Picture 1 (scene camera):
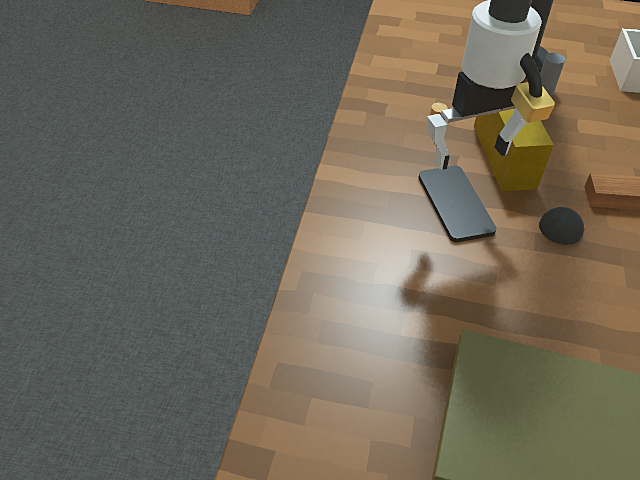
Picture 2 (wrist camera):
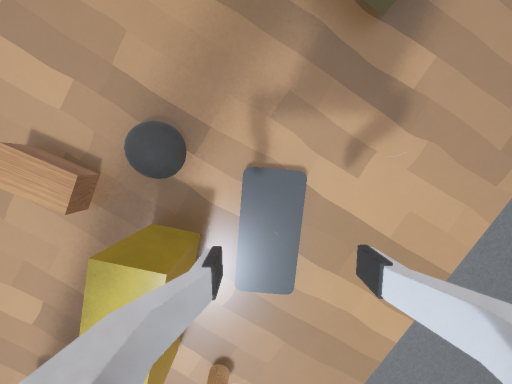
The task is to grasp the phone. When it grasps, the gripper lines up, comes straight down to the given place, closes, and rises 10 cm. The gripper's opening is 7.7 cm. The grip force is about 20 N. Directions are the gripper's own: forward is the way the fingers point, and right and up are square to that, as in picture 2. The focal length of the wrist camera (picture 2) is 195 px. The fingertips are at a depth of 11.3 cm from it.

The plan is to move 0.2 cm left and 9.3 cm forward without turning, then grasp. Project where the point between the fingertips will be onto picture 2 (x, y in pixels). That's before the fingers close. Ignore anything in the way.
(273, 218)

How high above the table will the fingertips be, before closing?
0.5 cm

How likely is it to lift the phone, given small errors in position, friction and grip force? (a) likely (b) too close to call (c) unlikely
a
